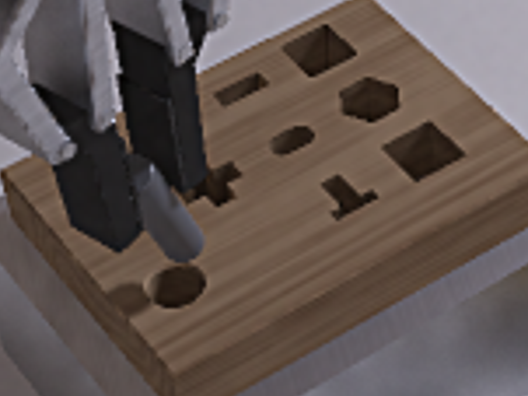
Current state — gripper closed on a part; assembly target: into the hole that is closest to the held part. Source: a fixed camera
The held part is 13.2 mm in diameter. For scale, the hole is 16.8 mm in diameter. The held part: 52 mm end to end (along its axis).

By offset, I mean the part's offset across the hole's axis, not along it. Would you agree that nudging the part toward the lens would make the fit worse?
No
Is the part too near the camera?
No
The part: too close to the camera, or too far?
Too far
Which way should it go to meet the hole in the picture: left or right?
Left
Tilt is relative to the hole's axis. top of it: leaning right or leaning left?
left
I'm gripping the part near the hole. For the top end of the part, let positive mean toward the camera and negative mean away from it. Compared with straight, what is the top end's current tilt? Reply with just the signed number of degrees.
18
